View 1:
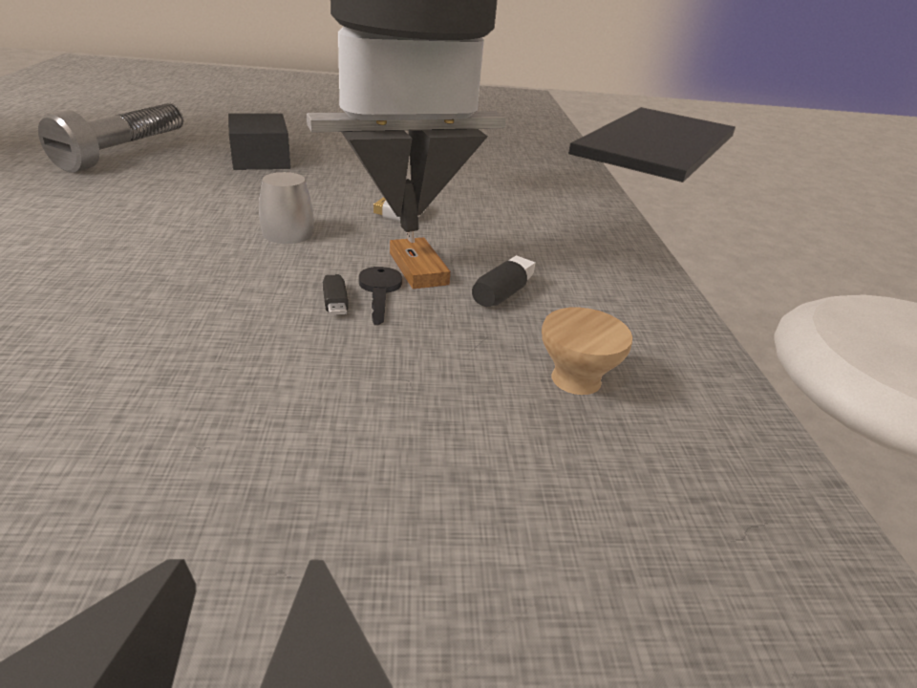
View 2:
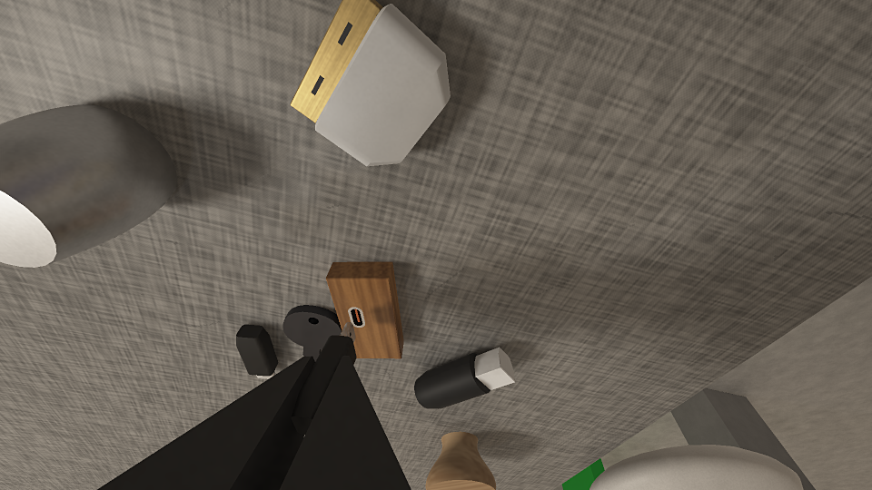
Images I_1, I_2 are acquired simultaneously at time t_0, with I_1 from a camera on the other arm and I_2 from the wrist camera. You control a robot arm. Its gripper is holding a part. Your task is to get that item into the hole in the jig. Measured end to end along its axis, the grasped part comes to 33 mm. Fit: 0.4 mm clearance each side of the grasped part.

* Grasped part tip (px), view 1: (411, 240)
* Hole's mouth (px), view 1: (411, 252)
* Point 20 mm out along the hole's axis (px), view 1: (413, 218)
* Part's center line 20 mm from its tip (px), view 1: (407, 205)
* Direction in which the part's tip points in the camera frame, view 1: [0.05, 0.85, 0.52]
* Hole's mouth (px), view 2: (356, 317)
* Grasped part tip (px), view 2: (351, 330)
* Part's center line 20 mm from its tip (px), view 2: (326, 382)
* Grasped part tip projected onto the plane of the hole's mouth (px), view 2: (355, 314)
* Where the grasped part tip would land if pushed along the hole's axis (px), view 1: (410, 251)
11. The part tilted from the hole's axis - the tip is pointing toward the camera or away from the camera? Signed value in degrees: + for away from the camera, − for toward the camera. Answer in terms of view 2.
+2.3
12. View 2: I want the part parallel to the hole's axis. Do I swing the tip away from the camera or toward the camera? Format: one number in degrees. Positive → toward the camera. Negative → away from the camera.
+2.3
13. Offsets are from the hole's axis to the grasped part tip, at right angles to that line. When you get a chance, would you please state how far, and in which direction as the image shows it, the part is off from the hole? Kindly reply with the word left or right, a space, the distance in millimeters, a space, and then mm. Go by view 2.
left 0.6 mm
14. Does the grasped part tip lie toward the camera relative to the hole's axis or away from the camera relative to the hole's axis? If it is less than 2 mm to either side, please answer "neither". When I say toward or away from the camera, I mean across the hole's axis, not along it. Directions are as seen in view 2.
neither
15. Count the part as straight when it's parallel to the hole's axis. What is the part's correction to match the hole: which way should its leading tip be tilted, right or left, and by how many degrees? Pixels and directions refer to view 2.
Left, 7.3 degrees
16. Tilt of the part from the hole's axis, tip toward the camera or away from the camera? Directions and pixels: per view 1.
Toward
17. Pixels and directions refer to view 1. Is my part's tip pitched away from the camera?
No.
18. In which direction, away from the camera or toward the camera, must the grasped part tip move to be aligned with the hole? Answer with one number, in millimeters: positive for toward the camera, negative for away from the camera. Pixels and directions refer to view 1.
+1.3
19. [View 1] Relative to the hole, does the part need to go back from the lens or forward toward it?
Forward toward the lens, 1.3 mm.
